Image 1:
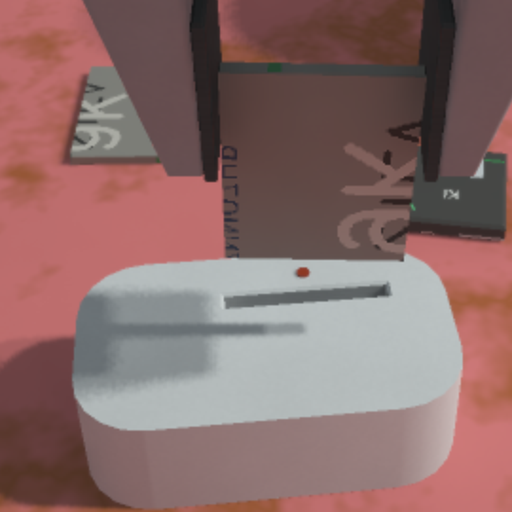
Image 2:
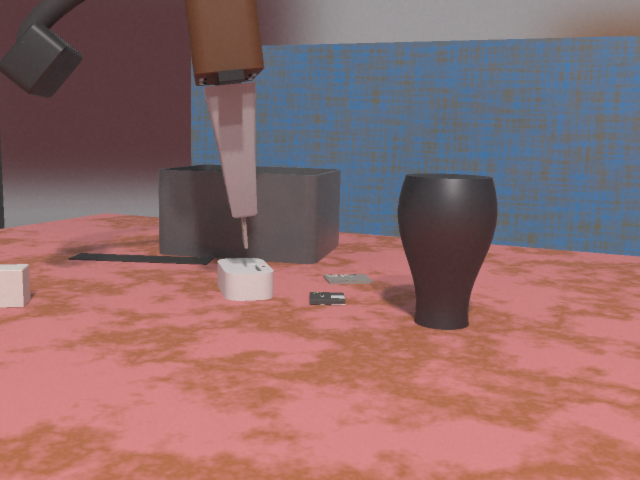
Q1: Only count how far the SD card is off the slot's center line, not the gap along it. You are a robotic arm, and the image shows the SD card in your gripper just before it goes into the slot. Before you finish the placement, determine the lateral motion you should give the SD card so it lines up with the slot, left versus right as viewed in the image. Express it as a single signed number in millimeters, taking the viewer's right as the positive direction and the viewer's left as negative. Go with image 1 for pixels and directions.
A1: -1 mm

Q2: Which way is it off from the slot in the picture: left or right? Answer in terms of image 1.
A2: Right

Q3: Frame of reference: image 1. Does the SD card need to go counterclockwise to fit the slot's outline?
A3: Yes

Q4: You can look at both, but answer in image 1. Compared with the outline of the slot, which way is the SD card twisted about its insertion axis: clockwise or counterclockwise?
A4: It's twisted clockwise.

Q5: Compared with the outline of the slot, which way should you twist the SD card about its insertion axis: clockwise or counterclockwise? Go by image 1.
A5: Twist it counterclockwise.

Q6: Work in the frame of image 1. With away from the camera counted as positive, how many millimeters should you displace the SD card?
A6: 8 mm

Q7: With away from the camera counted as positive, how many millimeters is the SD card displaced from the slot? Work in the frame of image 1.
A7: -8 mm

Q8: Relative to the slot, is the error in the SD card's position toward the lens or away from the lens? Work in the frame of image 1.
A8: Toward the lens

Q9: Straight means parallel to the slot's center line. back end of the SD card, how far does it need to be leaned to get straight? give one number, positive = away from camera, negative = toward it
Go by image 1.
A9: +5.2°

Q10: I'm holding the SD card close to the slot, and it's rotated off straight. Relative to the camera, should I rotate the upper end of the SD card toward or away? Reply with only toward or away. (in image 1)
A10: away
